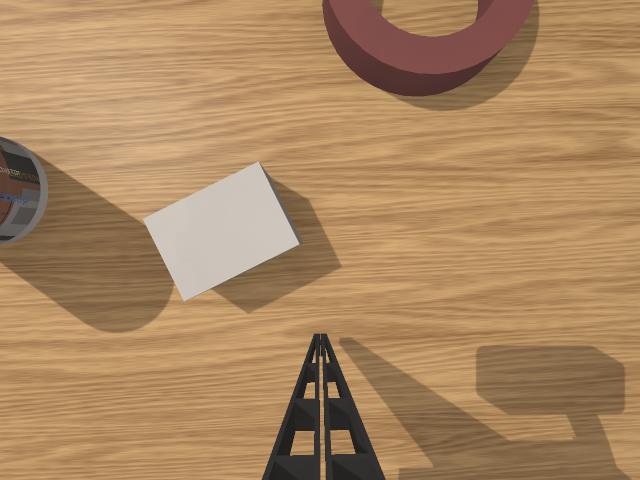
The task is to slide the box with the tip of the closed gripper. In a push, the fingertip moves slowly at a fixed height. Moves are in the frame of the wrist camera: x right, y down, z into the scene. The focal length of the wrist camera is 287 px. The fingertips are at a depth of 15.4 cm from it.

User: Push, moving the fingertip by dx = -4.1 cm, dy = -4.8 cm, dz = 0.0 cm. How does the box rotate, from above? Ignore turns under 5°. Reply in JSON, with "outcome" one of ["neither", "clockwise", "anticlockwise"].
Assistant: {"outcome": "neither"}

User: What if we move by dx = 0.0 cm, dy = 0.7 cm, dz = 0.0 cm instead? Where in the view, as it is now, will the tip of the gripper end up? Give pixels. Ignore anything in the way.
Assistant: (320, 349)

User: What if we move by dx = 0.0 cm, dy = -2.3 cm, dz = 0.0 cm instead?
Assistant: (320, 293)
